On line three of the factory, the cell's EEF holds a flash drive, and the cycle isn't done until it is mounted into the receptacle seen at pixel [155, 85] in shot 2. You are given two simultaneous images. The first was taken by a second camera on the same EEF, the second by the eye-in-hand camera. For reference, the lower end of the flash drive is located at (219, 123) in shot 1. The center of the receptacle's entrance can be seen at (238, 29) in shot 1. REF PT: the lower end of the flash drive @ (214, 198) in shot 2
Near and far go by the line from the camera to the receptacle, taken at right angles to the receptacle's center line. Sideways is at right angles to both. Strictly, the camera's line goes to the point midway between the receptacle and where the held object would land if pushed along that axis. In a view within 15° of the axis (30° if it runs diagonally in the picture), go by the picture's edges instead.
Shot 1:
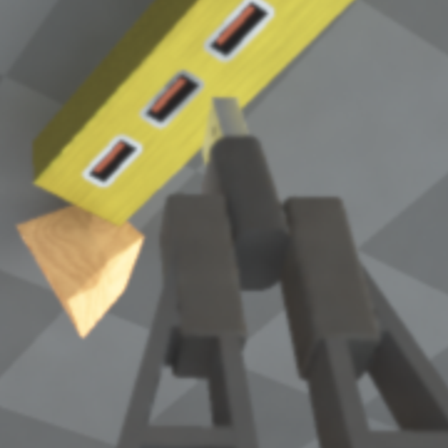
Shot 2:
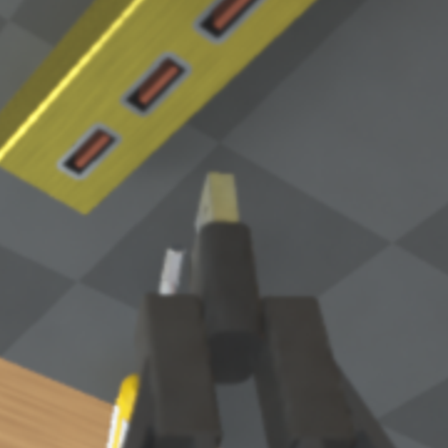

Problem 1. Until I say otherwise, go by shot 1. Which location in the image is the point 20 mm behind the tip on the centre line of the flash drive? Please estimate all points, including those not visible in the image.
(239, 196)
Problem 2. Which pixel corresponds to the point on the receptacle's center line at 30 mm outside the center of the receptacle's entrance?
(267, 120)
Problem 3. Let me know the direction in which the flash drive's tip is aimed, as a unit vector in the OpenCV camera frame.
[-0.03, -0.71, 0.70]
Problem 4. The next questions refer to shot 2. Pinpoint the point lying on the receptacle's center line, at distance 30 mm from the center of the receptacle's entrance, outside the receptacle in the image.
(162, 190)
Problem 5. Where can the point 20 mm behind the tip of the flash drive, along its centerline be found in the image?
(222, 284)
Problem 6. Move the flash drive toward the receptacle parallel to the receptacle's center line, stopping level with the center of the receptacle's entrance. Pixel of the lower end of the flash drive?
(201, 88)
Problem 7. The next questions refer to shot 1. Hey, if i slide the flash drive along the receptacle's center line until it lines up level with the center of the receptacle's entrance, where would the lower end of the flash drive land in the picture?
(194, 28)
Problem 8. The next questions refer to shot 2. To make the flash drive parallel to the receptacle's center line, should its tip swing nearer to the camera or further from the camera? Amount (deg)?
0.9° further
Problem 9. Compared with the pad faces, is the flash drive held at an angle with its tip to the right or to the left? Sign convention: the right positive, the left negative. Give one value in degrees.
2.6
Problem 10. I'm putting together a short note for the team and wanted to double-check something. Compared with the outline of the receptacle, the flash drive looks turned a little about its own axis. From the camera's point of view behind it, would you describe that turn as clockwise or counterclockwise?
Counterclockwise
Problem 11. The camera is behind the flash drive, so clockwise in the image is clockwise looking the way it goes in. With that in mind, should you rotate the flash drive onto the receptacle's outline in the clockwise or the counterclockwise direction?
Rotate it in the clockwise direction.
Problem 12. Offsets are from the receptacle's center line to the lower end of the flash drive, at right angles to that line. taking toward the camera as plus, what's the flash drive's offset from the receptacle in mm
-2.3 mm
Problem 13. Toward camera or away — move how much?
2.3 mm toward the camera.
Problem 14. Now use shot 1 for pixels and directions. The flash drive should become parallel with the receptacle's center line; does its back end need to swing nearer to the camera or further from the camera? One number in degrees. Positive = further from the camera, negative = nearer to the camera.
0.8
